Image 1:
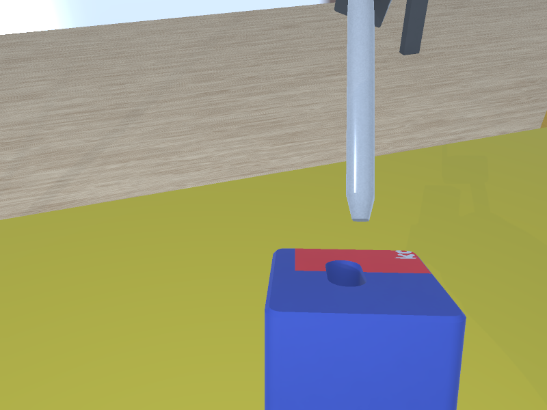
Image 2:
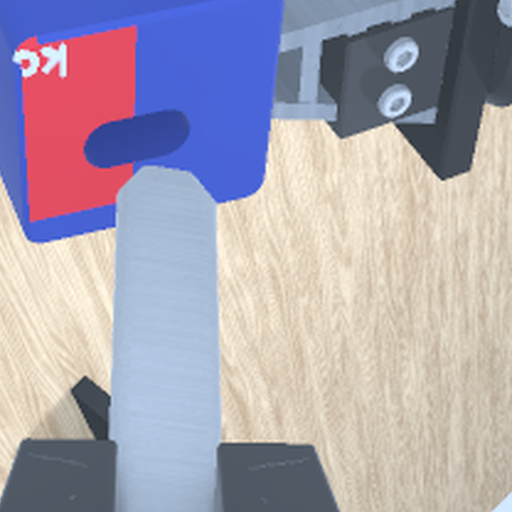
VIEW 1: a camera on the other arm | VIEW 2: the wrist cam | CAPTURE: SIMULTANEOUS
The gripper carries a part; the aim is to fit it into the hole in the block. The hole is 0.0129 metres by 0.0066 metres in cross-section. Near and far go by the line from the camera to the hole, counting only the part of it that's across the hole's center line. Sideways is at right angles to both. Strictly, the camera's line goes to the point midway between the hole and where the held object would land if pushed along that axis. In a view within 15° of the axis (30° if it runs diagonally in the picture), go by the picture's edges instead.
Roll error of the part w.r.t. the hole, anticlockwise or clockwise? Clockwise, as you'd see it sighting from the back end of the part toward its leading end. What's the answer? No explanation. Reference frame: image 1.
Clockwise

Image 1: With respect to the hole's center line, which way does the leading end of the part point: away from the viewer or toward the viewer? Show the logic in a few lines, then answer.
If it were straight, the part would be seen about 76° from end-on
It's seen about 95° from end-on
Its back end leans 95 - 76 = 19° away from the viewer, so its leading end points toward the viewer
Final answer: Toward
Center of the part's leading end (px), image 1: x=360, y=220
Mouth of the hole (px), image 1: x=345, y=272
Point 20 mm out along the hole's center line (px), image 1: x=349, y=159
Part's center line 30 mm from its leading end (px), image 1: x=361, y=53
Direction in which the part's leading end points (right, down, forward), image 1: [-0.03, 0.99, -0.11]
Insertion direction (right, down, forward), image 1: [0.00, 0.98, 0.22]
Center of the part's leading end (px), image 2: x=166, y=178
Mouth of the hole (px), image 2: x=137, y=139
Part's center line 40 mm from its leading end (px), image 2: x=165, y=466
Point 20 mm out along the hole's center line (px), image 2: x=196, y=257
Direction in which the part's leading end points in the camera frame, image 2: [0.03, -0.82, 0.58]
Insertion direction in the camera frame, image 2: [-0.30, -0.78, 0.55]
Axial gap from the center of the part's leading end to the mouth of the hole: 9.6 mm
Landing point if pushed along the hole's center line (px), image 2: x=138, y=122
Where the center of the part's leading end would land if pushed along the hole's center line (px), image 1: x=358, y=273

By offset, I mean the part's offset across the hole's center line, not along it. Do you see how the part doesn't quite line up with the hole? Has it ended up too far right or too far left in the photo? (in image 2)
It's ended up too far right.
